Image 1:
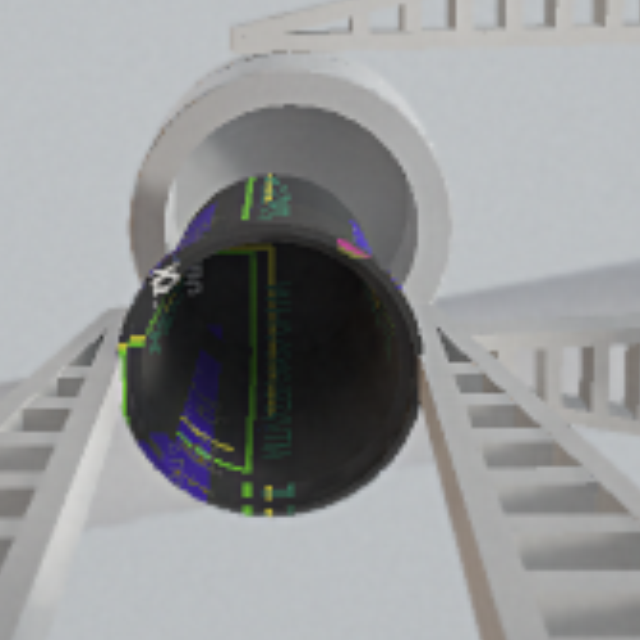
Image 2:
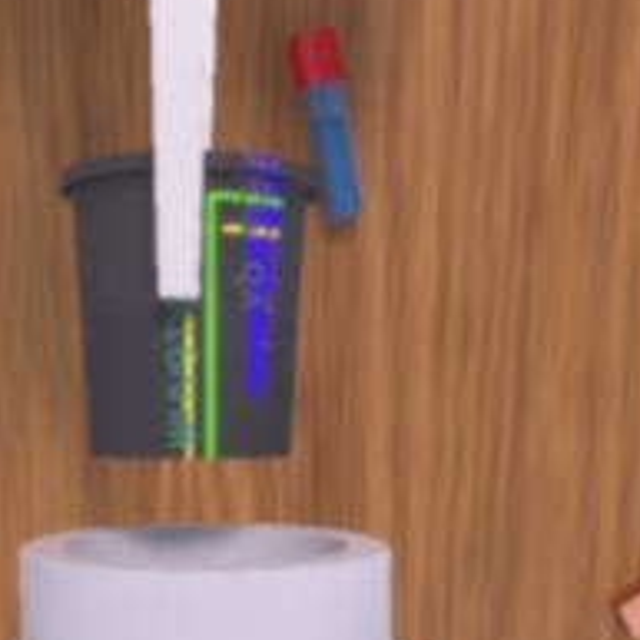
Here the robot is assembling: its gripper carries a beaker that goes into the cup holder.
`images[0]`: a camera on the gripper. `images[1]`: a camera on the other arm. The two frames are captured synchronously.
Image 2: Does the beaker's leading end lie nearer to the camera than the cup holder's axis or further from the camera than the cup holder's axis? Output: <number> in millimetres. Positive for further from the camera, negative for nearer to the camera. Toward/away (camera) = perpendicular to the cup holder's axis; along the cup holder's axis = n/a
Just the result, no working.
2.4

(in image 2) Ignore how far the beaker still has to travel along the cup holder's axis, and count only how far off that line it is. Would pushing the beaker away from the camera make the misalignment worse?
Yes

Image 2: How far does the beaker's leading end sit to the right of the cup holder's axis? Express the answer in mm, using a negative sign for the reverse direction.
-1.9

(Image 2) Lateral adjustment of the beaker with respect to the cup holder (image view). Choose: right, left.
Right
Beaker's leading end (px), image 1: (274,268)
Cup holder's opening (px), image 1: (291,230)
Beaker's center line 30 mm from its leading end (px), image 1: (270,358)
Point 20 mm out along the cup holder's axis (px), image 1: (291,276)
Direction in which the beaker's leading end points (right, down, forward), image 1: [0.01, -0.18, 0.98]
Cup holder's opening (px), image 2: (205,543)
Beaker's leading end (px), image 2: (190,454)
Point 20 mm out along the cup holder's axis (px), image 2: (205,383)
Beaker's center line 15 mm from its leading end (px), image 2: (190,335)
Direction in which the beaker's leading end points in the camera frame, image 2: [0.00, 1.00, 0.08]
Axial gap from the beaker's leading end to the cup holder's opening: 11.0 mm
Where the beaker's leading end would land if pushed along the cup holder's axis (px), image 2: (190,540)
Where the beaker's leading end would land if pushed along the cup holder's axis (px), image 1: (275,244)
